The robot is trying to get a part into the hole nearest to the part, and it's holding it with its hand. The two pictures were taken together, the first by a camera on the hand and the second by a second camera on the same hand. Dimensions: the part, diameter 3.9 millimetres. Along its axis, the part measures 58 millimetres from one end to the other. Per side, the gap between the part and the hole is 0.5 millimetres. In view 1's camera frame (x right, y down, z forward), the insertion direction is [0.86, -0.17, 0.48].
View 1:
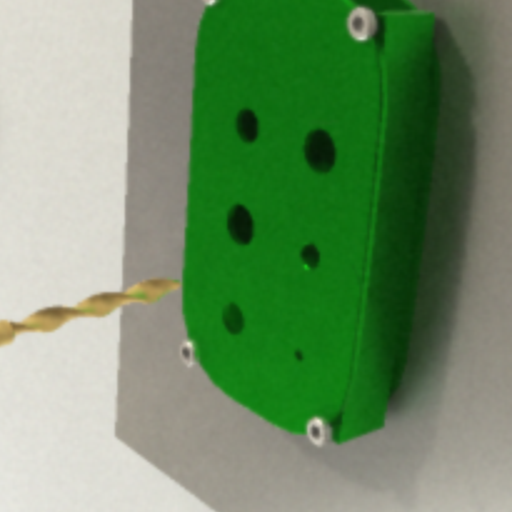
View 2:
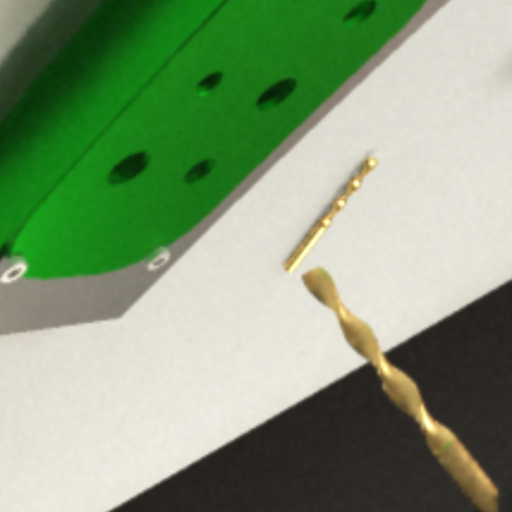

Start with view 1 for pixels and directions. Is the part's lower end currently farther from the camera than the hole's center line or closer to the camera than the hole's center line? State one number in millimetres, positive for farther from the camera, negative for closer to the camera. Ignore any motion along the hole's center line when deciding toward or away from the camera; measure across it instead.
-4.2

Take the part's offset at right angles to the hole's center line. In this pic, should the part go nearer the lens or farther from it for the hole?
Farther

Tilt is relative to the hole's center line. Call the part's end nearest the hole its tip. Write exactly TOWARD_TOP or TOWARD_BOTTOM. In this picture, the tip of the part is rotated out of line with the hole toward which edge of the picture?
TOWARD_TOP

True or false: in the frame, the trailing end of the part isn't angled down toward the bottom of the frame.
False

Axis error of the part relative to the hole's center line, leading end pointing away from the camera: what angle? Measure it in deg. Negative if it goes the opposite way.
-1
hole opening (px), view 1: (309, 256)
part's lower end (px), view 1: (174, 284)
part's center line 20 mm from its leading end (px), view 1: (73, 312)
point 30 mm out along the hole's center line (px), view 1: (183, 285)
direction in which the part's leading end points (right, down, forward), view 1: [0.85, -0.22, 0.48]
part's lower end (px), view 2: (311, 271)
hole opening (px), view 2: (209, 83)
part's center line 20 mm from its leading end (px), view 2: (394, 380)
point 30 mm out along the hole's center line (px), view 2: (315, 234)
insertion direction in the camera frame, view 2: [-0.59, -0.79, 0.16]
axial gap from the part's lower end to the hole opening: 34.8 mm
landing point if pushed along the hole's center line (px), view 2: (187, 91)
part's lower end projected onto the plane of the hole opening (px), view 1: (323, 250)
